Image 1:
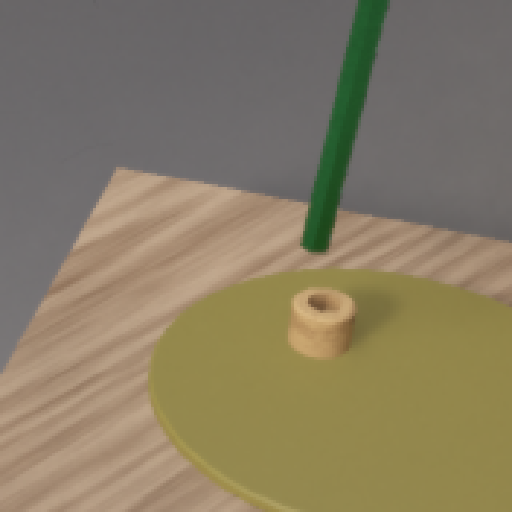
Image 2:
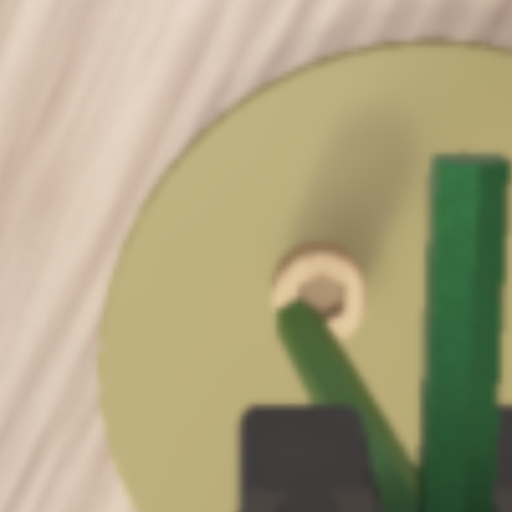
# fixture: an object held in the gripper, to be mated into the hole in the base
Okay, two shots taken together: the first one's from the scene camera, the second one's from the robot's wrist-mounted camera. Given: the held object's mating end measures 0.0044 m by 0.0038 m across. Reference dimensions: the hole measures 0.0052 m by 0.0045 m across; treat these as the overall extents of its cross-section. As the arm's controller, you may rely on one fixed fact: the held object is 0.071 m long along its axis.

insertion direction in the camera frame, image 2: [0.00, -0.33, 0.94]
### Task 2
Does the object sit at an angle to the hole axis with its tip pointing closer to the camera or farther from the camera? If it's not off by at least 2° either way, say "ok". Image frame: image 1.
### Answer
ok
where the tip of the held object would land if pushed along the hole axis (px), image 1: (306, 299)
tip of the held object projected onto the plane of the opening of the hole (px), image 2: (293, 298)
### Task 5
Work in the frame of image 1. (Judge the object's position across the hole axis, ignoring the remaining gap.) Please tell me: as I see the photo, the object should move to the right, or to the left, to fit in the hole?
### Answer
To the right
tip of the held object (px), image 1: (314, 246)
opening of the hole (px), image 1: (324, 302)
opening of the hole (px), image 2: (321, 299)
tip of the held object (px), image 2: (297, 319)
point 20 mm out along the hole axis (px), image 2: (335, 352)
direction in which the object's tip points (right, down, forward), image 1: [-0.12, 0.80, 0.59]
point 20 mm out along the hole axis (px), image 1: (345, 175)
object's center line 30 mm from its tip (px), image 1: (362, 47)
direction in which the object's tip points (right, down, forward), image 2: [-0.08, -0.32, 0.94]
